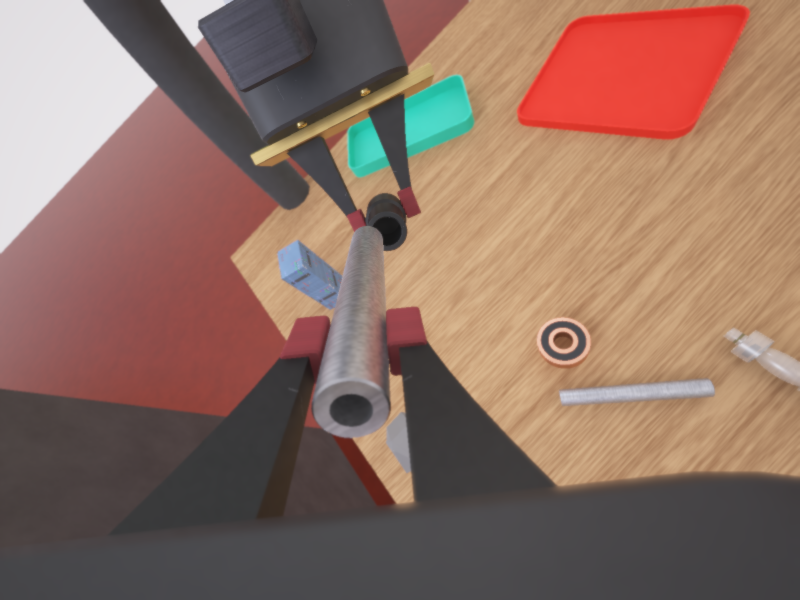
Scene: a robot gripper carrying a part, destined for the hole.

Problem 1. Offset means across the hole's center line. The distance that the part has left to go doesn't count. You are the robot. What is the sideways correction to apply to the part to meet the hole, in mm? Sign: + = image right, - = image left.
+9.3 mm
